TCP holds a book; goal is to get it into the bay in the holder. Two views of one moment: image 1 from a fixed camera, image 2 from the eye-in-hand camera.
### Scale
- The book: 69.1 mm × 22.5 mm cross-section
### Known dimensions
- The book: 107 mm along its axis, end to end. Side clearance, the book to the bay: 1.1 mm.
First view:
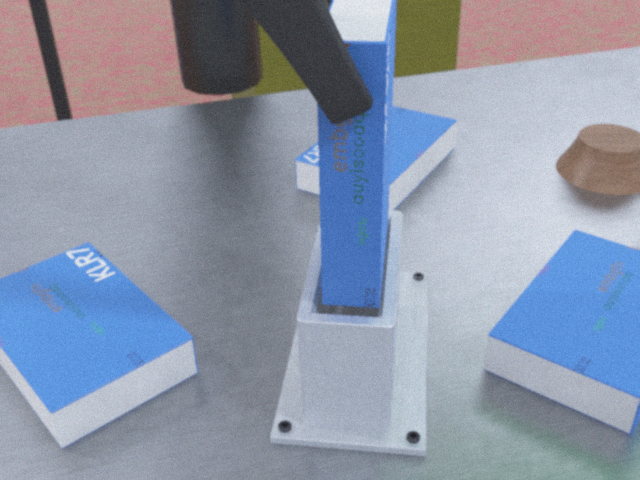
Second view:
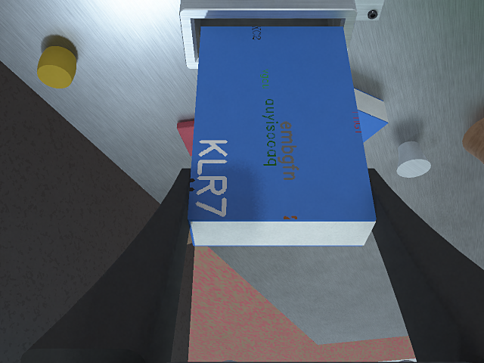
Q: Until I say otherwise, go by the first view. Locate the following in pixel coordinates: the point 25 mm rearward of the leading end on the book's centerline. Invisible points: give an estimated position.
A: (358, 207)
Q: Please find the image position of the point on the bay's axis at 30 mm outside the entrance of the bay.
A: (354, 200)
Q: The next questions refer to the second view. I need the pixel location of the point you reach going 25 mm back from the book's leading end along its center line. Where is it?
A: (272, 79)
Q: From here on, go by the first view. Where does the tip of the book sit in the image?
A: (358, 256)
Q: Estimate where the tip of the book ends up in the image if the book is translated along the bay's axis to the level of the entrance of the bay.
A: (358, 257)
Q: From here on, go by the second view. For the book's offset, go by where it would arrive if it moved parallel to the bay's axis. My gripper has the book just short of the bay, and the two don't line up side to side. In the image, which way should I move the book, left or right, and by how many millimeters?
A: Left, 2 mm
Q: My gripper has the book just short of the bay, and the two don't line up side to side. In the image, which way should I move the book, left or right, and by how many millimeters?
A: Left, 2 mm
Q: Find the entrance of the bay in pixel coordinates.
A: (266, 41)
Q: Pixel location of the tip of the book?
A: (270, 43)
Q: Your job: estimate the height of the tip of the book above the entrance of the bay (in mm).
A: 0
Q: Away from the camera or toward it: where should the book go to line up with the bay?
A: Toward it
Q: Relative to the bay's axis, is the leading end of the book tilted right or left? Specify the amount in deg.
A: 0°
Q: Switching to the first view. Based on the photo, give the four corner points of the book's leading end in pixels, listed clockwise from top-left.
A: (341, 213), (387, 215), (377, 308), (323, 304)
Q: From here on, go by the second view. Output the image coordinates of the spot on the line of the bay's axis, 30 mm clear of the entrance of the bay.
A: (268, 84)
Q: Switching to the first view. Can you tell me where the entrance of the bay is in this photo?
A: (354, 260)
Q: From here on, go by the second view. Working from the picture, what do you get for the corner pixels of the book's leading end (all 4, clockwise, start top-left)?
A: (201, 26), (342, 26), (335, 59), (204, 59)
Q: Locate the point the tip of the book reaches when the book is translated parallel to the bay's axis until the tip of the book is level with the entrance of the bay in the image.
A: (270, 43)
